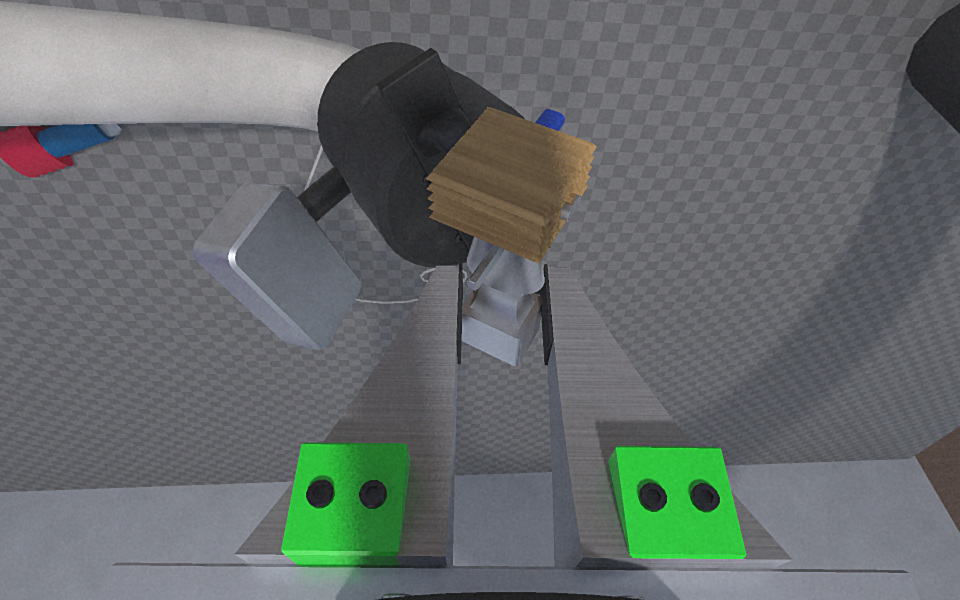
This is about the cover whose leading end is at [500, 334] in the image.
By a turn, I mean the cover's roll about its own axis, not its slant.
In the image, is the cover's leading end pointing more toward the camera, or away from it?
away
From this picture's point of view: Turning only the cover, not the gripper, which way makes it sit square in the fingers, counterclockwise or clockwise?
counterclockwise
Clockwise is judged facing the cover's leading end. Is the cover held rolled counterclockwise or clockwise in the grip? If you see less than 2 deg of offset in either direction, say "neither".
counterclockwise
